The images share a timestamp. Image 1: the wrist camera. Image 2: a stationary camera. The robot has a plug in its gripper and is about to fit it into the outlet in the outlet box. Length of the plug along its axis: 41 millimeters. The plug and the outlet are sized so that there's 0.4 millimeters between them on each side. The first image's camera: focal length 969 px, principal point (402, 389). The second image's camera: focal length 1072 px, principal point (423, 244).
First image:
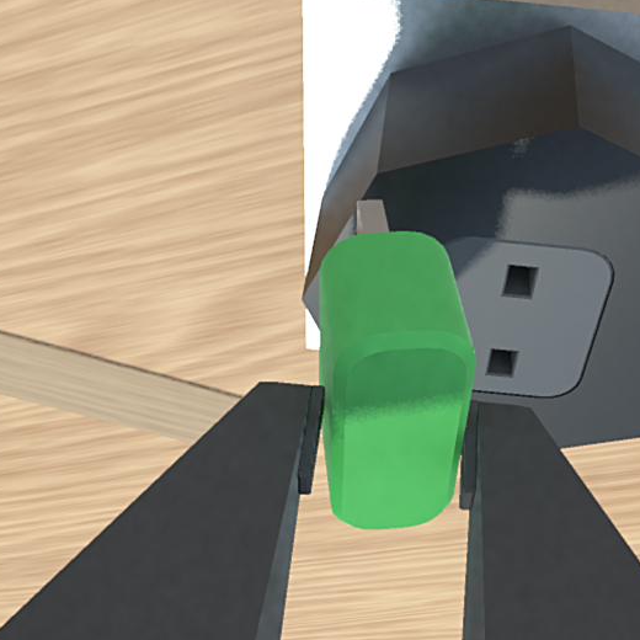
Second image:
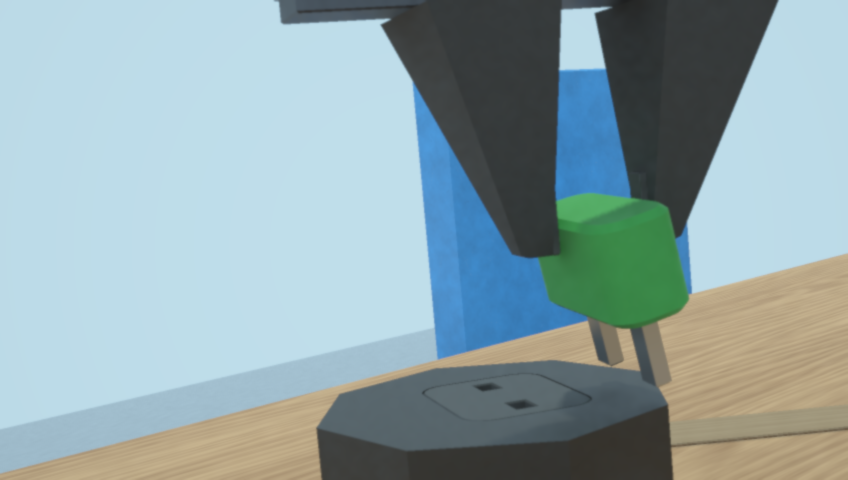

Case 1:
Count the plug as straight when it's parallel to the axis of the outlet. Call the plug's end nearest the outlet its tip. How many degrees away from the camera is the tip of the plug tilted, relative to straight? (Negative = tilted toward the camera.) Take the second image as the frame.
8°
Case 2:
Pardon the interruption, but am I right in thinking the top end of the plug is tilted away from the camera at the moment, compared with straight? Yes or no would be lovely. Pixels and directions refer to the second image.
No
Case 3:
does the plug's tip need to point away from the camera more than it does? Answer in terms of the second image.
no
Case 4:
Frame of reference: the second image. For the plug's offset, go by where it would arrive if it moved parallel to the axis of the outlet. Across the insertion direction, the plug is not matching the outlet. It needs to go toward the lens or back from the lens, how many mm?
Back from the lens, 2.7 mm.
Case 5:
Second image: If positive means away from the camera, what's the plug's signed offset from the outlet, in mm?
-2.7 mm
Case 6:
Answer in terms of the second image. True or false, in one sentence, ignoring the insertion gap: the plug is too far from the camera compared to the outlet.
False, it is not too far from the camera.
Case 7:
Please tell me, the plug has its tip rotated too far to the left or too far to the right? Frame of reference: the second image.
Too far to the right.
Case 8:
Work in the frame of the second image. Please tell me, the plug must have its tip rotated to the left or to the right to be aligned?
To the left.
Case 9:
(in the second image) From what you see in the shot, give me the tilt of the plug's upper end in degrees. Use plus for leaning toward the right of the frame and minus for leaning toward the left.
-10°
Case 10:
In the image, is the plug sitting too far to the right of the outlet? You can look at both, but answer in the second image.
Yes
